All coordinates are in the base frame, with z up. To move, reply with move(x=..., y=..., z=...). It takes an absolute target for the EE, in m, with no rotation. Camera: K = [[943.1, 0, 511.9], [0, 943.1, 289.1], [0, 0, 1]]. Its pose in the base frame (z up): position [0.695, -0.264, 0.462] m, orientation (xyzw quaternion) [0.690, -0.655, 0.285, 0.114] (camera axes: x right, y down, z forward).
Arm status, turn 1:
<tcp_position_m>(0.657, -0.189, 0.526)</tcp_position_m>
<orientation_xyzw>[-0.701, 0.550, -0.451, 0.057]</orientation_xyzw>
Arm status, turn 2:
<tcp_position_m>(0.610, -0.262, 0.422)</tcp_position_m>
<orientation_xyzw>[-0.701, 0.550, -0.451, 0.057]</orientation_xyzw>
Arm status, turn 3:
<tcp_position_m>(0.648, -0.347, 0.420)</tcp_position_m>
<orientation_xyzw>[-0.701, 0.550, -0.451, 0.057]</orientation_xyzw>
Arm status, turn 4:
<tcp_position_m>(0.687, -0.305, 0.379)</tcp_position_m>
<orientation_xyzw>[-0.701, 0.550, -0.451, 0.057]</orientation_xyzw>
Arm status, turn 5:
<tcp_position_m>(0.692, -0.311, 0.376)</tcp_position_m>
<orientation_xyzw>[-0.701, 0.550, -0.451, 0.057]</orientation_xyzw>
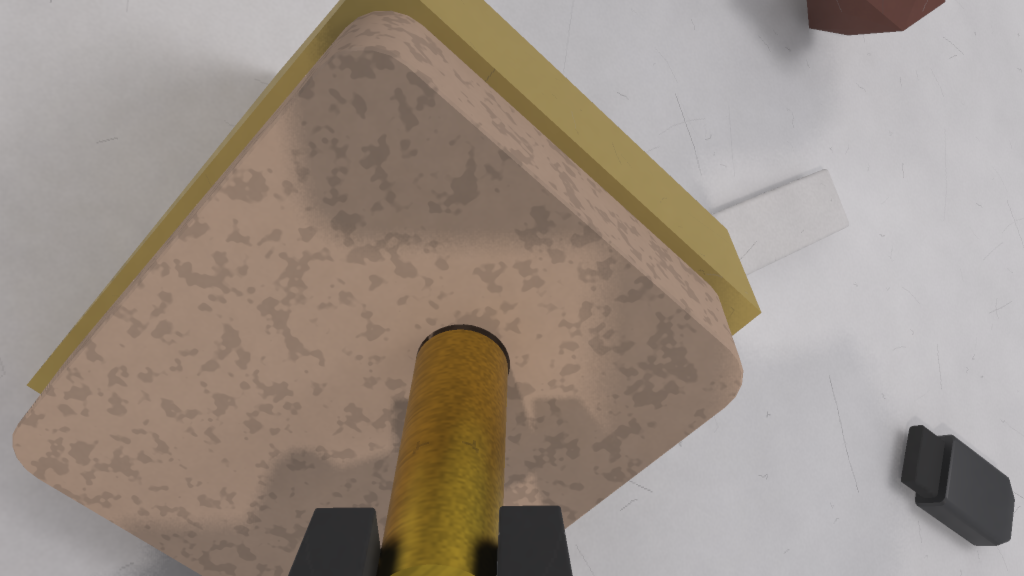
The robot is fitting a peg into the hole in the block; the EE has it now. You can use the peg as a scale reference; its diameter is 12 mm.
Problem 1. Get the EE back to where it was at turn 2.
move(x=0.610, y=-0.262, z=0.422)
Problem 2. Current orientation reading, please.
[-0.701, 0.550, -0.451, 0.057]
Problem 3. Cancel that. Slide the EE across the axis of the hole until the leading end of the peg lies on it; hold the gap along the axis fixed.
move(x=0.692, y=-0.311, z=0.376)
